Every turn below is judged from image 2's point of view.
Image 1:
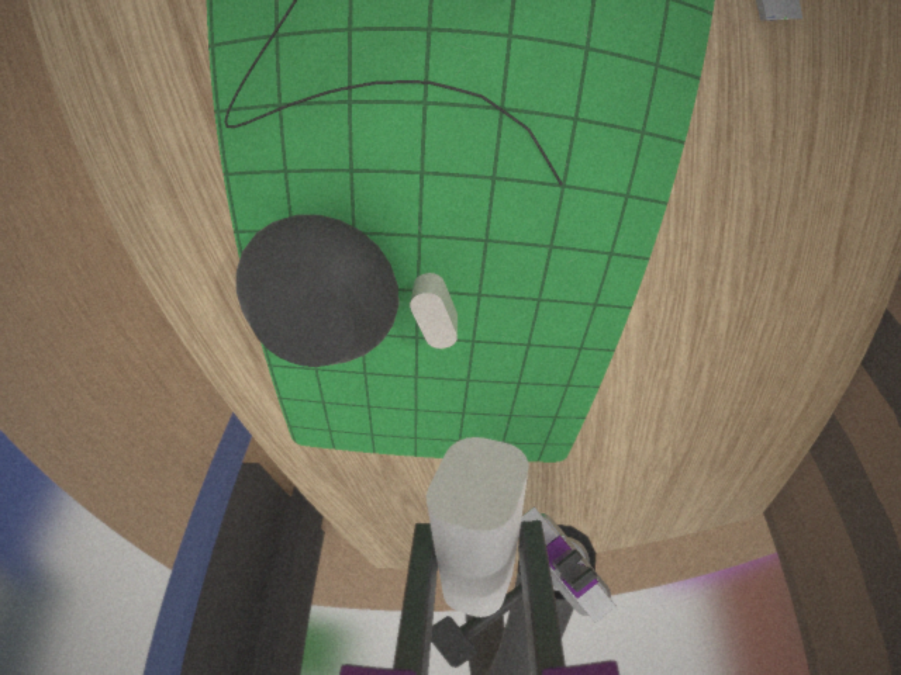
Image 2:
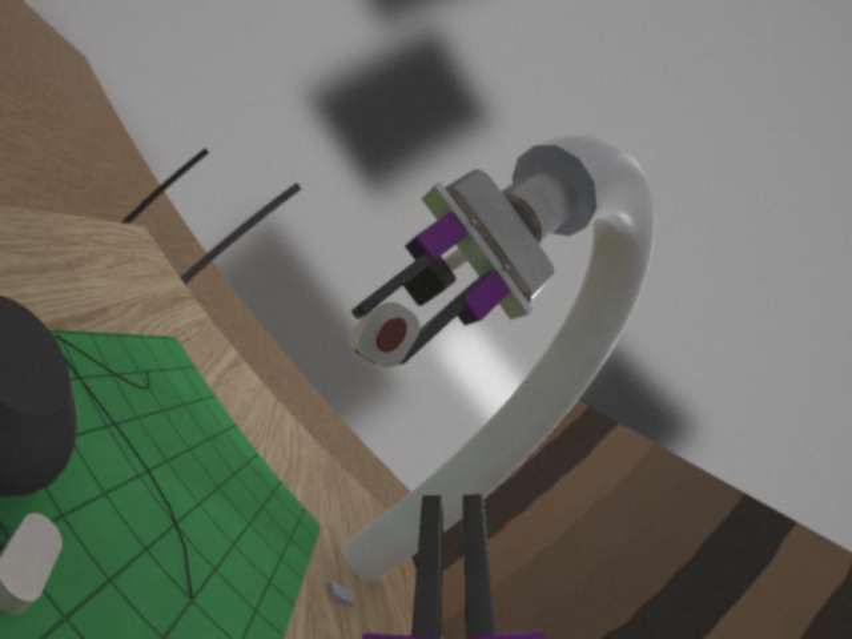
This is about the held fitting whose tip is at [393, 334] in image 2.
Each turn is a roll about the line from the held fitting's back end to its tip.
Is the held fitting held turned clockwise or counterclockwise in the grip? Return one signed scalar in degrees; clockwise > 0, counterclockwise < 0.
-18.9
